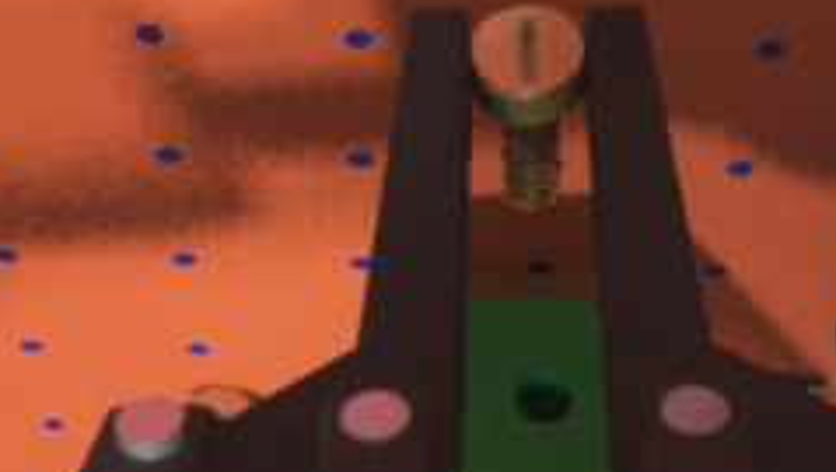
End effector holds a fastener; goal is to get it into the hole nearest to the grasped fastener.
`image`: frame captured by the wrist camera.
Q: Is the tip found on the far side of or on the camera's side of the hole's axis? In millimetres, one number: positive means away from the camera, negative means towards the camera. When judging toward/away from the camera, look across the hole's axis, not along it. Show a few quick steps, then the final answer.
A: Tip at [530, 186], hole at [544, 397]
Gap along the axis ≈ 34.8 mm
Pushed straight in, it lands at [533, 359]
Its miss has a component of 38.2 px away from the camera
Scale that way ≈ 7.78 px/mm
Offset = 38.2 / 7.78 = 4.9 mm
=> 4.9
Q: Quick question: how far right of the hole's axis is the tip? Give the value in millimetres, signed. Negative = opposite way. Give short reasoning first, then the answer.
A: Tip at [530, 186], hole at [544, 397]
Gap along the axis ≈ 34.8 mm
Pushed straight in, it lands at [533, 359]
Its miss has a component of 10.2 px left
Scale that way ≈ 8.73 px/mm
Offset = 10.2 / 8.73 = 1.2 mm
=> -1.2
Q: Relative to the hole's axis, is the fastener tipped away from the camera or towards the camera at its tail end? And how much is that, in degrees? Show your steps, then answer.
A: Tip at [530, 186]
20 mm back along its center line: [528, 63]
If it were straight, that would be at [528, 62]
The difference has a component of 0.9 px towards the camera
At about 8.44 px/mm, that's 0.9 / 8.44 = 0.1 mm
Its tail end leans asin(0.1 / 20) = 0° that way
=> 0°
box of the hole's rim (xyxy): [515, 371, 573, 423]
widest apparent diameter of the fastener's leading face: 57 px
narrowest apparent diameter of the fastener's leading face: 47 px
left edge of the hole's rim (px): [515, 397]
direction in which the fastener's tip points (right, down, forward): [0.02, 0.64, 0.77]
